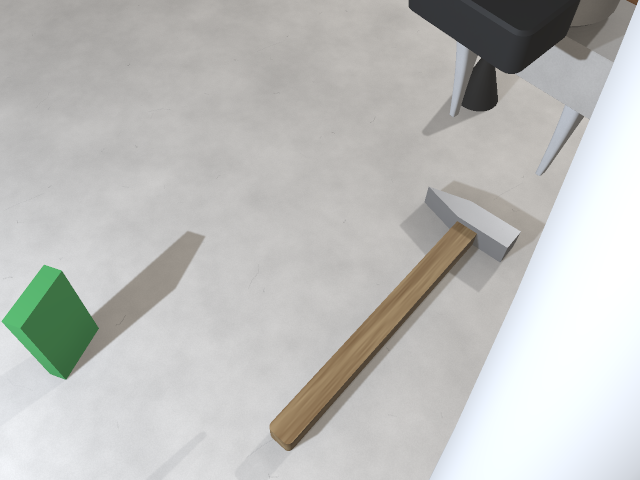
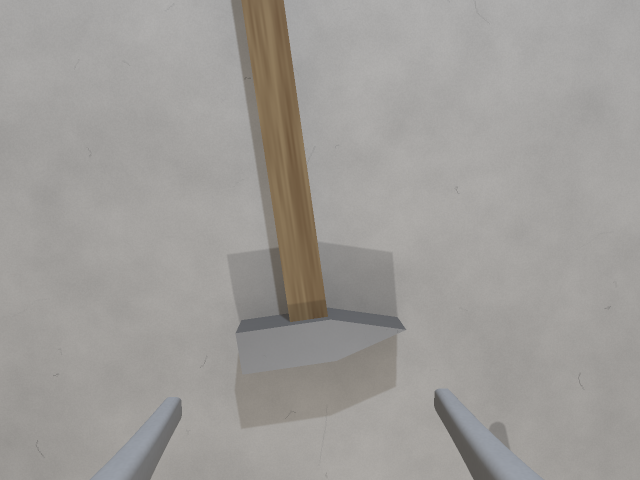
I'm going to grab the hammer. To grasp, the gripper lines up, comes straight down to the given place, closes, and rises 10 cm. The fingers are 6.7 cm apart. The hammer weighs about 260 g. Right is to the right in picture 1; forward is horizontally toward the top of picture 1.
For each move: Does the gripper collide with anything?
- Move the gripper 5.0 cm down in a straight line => No.
